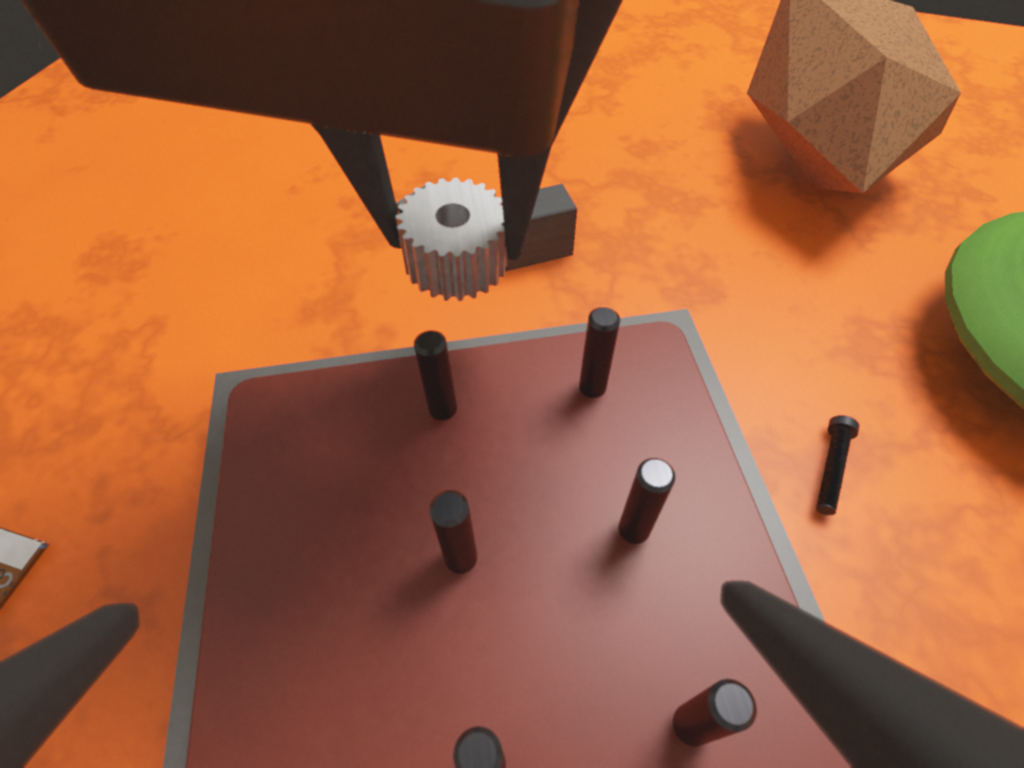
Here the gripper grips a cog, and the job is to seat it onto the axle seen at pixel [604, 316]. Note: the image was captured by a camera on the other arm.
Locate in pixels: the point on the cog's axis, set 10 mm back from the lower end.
[454, 235]
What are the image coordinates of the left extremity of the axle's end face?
[592, 316]
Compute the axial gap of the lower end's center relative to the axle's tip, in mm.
1.0
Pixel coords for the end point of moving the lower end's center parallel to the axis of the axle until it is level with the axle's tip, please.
[456, 264]
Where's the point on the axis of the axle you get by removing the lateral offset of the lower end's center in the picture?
[605, 313]
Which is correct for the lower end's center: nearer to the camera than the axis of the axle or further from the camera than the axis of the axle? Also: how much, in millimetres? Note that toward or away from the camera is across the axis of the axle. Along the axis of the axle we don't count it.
18.9 mm further
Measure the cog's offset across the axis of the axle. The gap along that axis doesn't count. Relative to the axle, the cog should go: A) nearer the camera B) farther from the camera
A
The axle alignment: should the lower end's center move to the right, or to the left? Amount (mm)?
40.8 mm right
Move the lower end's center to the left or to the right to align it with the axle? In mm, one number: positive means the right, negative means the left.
40.8
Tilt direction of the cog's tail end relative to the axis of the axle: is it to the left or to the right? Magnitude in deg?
2 degrees right
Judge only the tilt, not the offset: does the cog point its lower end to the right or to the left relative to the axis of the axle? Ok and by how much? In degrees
2 degrees left
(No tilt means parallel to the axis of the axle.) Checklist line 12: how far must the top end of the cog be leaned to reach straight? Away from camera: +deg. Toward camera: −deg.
2°
